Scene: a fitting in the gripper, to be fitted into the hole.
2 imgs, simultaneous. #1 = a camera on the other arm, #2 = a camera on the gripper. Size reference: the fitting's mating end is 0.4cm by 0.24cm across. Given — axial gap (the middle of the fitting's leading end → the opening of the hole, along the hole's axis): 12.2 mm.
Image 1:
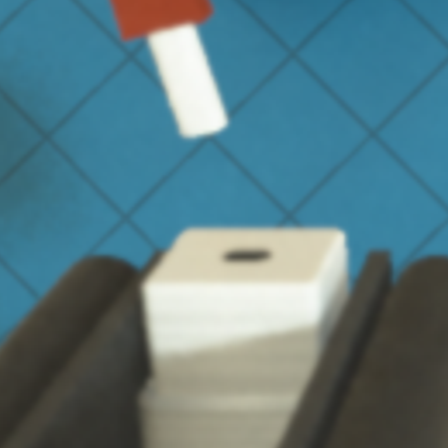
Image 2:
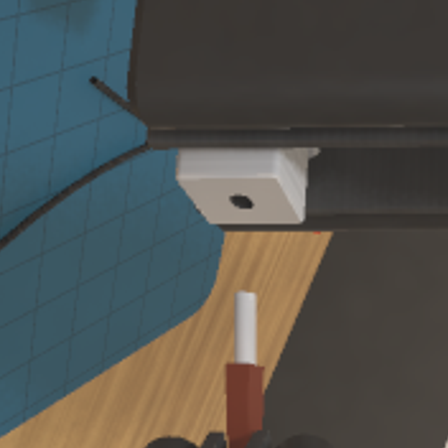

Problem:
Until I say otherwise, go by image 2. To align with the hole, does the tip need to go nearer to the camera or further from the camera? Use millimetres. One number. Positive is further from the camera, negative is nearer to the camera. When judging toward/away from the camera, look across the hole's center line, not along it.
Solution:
-2.1
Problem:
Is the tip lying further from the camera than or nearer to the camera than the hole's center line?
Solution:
Further
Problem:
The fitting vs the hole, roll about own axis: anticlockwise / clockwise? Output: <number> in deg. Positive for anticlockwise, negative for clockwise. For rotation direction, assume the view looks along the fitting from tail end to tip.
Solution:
0
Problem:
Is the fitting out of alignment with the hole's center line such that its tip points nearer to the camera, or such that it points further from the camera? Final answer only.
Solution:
Nearer
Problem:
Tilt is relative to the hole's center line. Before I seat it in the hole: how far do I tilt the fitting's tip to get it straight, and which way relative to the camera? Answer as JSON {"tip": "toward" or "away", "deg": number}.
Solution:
{"tip": "away", "deg": 12}
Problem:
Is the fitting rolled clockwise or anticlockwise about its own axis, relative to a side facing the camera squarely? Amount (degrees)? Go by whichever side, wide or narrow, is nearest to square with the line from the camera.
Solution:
Unclear from this view: somewhere between 15 degrees clockwise and 23 degrees anticlockwise. I'd look again from closer, or from another side.
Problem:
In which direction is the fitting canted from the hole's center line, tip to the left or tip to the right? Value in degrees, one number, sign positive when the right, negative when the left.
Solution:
-4
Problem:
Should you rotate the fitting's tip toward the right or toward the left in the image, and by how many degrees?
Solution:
Toward the right, 4°
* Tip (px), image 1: [205, 129]
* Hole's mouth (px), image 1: [246, 255]
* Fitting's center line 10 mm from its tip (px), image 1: [167, 21]
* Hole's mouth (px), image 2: [241, 202]
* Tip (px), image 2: [244, 293]
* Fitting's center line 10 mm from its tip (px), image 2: [244, 368]
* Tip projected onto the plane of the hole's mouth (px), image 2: [251, 209]
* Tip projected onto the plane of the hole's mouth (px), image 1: [218, 258]
